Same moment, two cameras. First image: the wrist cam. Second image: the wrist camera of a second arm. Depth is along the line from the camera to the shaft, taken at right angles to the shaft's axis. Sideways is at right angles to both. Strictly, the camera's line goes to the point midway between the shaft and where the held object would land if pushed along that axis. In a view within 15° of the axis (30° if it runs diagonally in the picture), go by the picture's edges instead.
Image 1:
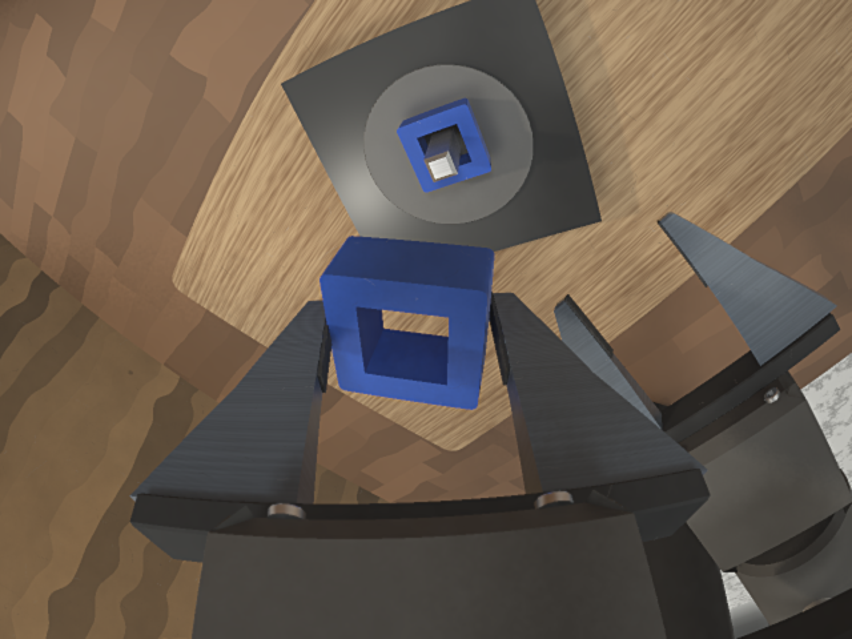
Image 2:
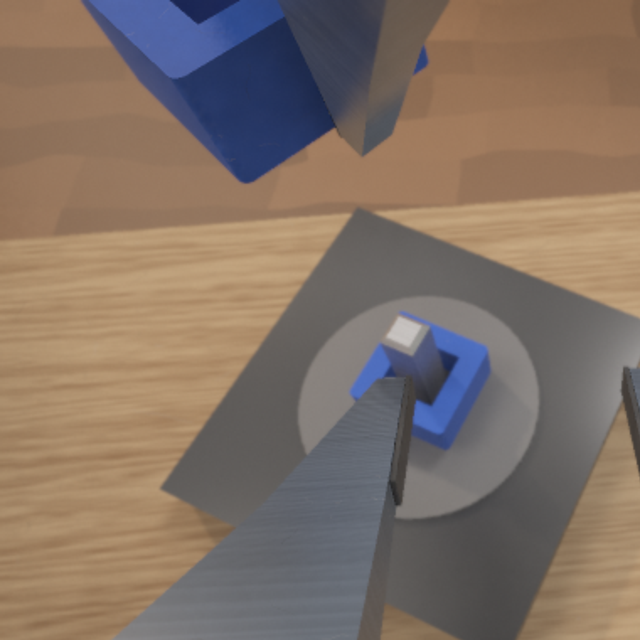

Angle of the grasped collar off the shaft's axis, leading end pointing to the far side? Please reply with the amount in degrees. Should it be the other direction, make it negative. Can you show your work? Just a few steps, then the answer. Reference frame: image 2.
Leading end at (282, 72)
10 mm back along its center line: (249, 6)
If it were straight, that would be at (254, 9)
The difference has a component of 4.6 px to the far side
At about 4.99 px/mm, that's 4.6 / 4.99 = 0.9 mm
Its rear end leans asin(0.9 / 10) = 5° that way, so its leading end points to the near side
Answer: -5

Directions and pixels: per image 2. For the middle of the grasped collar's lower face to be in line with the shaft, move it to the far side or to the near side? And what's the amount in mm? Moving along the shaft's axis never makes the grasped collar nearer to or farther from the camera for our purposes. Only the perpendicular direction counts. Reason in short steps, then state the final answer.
Image 2: leading end at (282, 72), shaft at (404, 331)
Image 1: leading end at (419, 302), shaft at (440, 168)
Let g be the gap along the axis, d the offset away from image 2's camera, and s the offset to the right in image 2
s ≈ -2.4 mm
In image 2 it looks 42.4 mm out along the axis: 0.51 g + 0.86 d + 0.01 s = 42.4
In image 1 it looks 1.9 mm across the axis (right is positive): -0.99 d + 0.13 s = 1.9
Solving: g = 87.0 mm, d = -2.2 mm
Answer: 2.2 mm to the far side

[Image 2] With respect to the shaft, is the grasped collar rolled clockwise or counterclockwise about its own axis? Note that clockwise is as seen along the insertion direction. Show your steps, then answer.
Across its leading end, its midline runs from (188, 130) to (368, 18)
Matched to the shaft, that would run from (216, 147) to (340, 6)
So it's rolled about 22° clockwise
Answer: Clockwise

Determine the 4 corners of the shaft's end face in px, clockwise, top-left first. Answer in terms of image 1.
(428, 163), (445, 156), (452, 173), (435, 179)

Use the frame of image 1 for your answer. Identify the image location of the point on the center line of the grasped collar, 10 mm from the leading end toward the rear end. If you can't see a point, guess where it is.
(410, 329)

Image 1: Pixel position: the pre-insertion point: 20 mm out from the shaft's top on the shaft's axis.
(436, 186)

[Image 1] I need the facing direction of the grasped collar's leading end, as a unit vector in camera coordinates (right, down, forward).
[0.20, -0.61, 0.76]

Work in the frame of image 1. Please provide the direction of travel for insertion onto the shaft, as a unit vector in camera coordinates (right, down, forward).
[0.10, -0.61, 0.79]

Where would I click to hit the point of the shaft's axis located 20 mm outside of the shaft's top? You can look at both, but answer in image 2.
(388, 292)

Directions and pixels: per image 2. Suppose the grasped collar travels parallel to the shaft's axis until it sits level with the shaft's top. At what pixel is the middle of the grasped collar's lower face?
(398, 341)

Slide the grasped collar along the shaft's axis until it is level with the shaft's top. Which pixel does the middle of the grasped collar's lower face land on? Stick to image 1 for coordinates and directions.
(443, 175)

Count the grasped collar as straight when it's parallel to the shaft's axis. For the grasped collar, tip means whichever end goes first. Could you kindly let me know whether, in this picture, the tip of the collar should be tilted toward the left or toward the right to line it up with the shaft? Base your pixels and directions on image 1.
The tip should be tilted toward the left.

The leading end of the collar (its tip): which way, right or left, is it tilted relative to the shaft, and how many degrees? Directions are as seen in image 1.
Right, 6°

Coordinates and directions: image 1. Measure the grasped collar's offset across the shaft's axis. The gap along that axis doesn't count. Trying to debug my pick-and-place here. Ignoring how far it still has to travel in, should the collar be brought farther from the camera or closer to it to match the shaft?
Closer

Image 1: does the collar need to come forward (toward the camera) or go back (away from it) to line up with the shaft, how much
forward, 2.7 mm
